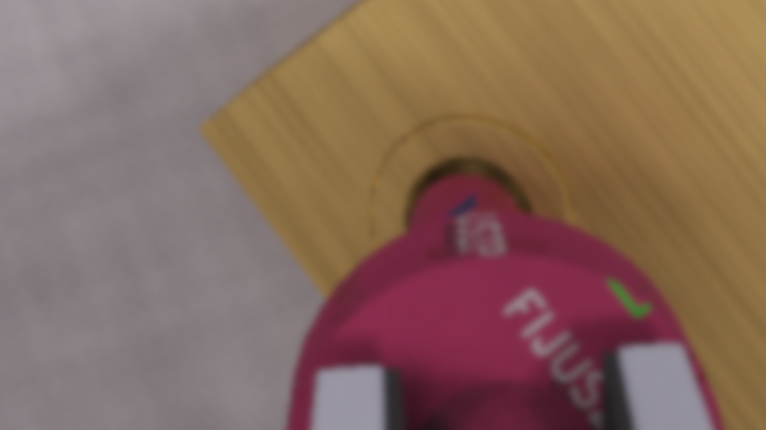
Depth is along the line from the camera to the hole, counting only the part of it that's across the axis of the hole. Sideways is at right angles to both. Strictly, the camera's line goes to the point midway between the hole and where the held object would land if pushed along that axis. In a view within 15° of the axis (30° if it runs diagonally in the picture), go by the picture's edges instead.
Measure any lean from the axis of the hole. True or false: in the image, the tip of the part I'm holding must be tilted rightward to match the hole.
True
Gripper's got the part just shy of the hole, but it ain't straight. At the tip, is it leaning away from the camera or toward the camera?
Away
